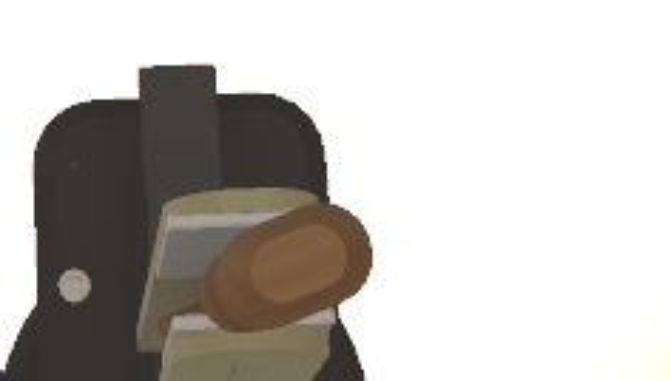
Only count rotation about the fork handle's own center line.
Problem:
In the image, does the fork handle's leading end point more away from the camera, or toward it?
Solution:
toward
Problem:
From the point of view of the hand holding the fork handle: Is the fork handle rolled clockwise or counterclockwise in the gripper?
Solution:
clockwise
